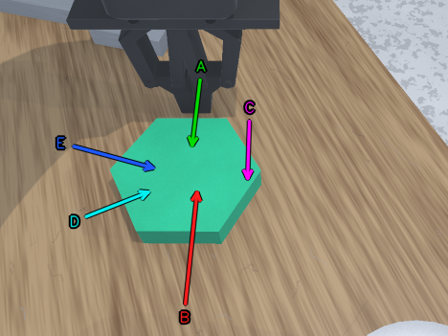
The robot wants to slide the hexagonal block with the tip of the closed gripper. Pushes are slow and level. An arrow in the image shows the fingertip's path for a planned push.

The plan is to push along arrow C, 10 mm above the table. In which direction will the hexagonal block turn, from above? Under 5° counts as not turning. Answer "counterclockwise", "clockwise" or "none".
clockwise
